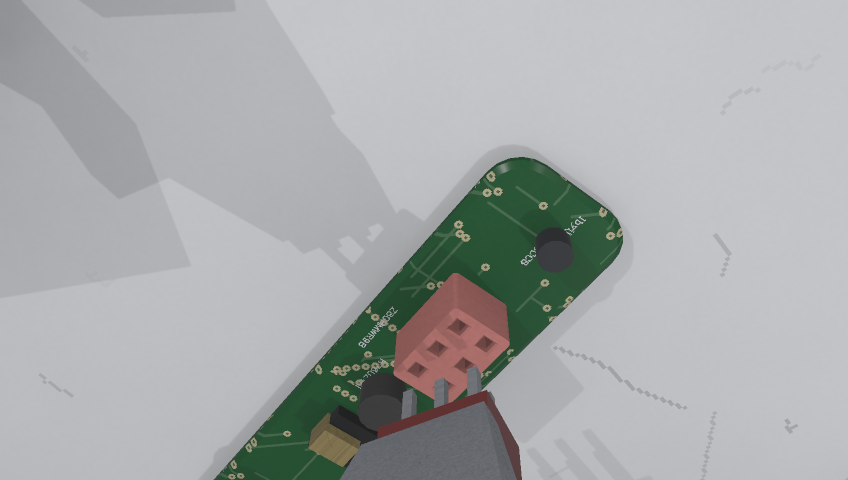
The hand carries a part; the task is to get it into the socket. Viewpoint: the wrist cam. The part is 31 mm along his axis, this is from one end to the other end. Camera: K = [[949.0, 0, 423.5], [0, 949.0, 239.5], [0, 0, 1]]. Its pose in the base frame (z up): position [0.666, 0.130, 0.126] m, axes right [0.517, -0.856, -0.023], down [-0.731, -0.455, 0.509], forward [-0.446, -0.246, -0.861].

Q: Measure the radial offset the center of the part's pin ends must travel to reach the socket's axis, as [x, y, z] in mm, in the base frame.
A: [1.8, 0.8, 0.0]
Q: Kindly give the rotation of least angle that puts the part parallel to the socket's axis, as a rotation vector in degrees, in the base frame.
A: [0, 0, 0]
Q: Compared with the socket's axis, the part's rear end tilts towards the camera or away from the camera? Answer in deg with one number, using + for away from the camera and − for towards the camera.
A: 0
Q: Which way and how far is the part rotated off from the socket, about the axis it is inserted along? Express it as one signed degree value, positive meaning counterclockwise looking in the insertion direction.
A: -27°
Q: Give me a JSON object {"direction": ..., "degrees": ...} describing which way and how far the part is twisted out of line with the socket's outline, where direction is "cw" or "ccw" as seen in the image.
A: {"direction": "cw", "degrees": 27}
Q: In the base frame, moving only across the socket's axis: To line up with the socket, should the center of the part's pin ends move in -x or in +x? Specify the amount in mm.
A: +x, 1.8 mm
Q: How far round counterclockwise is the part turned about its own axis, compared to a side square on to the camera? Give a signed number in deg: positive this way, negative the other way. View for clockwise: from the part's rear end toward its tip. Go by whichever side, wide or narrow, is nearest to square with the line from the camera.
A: 25
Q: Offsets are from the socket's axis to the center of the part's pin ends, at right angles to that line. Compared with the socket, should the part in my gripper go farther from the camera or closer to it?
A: It should go closer to the camera.
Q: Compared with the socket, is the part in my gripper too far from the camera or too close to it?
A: It's too far from the camera.
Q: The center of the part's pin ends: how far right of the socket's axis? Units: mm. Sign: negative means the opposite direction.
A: -0.3
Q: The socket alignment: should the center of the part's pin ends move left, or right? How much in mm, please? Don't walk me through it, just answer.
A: right, 0.3 mm
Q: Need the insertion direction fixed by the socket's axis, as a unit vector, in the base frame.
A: [0.00, 0.00, -1.00]
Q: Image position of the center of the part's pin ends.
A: (448,395)
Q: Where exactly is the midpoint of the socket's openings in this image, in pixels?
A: (450,358)
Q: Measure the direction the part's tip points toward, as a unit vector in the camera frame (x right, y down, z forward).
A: [0.02, -0.51, 0.86]
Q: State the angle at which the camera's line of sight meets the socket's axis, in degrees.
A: 38 degrees
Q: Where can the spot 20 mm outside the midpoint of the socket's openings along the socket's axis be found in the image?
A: (451,451)
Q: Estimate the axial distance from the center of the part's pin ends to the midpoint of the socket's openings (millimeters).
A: 6.1 mm
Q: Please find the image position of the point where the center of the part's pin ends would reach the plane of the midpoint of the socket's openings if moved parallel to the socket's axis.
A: (449,369)
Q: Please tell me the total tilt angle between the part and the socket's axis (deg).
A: 0 degrees
